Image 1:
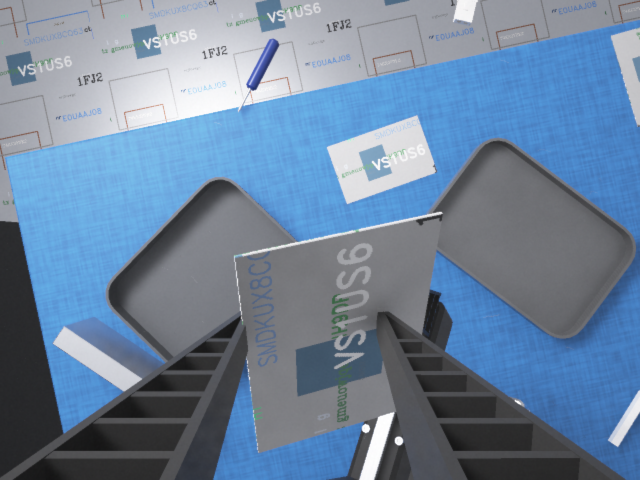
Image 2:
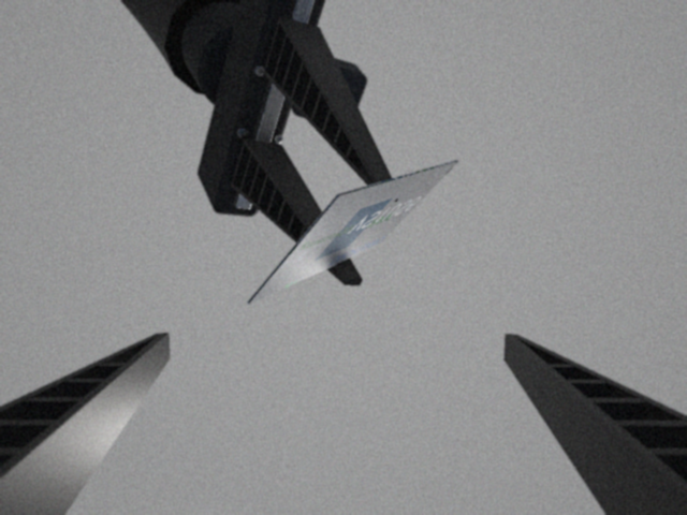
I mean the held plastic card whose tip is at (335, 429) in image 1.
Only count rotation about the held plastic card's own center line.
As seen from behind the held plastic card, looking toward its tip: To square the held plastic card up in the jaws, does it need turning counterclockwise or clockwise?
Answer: clockwise
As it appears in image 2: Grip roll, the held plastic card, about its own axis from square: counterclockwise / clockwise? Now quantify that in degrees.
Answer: clockwise, 18°
